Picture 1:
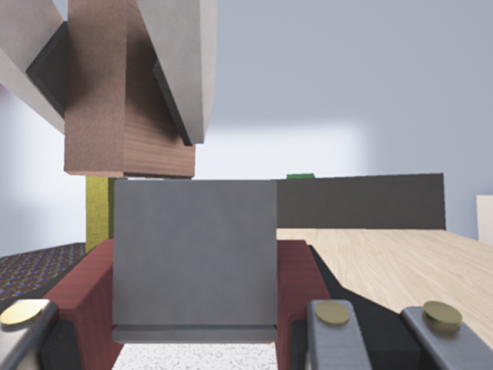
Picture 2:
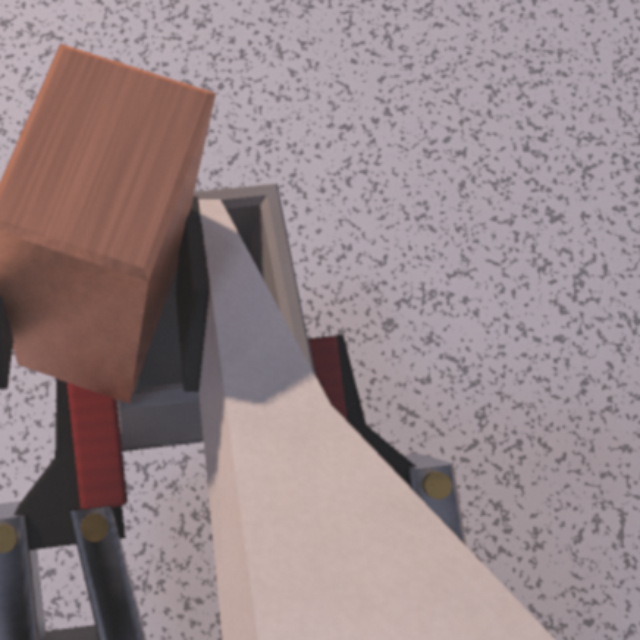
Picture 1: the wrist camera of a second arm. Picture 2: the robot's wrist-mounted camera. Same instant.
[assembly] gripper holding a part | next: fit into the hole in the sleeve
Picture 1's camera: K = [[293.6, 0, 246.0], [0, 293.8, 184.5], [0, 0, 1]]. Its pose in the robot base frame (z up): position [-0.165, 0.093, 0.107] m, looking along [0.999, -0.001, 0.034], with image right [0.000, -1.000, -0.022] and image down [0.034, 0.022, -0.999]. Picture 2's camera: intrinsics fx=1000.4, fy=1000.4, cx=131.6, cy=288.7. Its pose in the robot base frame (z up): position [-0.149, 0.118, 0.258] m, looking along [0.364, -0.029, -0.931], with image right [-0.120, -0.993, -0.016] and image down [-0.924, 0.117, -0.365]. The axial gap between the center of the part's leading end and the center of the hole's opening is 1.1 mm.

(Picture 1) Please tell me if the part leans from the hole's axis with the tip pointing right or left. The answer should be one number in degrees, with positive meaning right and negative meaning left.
-1
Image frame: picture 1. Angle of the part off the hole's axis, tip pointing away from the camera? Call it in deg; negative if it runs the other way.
2
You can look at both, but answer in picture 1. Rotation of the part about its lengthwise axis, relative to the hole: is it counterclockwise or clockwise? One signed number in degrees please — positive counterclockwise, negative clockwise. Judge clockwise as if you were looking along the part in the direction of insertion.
-26
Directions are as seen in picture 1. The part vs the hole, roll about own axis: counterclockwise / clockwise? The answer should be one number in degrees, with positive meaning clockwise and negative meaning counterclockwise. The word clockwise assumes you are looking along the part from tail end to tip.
26
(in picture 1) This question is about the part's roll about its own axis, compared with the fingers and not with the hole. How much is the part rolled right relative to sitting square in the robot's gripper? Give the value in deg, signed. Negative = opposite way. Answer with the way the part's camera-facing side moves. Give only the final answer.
-19
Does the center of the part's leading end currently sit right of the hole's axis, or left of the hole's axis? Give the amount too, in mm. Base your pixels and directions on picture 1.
left, 17.1 mm
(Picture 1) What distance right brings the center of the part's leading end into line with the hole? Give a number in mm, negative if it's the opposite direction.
17.1
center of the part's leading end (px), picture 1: (135, 177)
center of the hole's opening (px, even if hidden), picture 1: (208, 183)
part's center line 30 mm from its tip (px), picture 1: (138, 50)
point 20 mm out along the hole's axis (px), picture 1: (208, 102)
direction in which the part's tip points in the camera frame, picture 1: [-0.03, 1.00, 0.00]
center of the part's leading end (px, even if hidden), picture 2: (98, 317)
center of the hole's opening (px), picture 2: (202, 290)
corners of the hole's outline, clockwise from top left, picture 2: (117, 216), (261, 201), (292, 368), (139, 385)
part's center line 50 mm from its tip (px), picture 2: (101, 173)
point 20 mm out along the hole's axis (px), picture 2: (213, 237)
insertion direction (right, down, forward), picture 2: [-0.01, 0.37, 0.93]
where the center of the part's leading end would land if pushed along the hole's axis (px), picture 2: (98, 320)
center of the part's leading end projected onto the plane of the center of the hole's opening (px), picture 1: (135, 182)
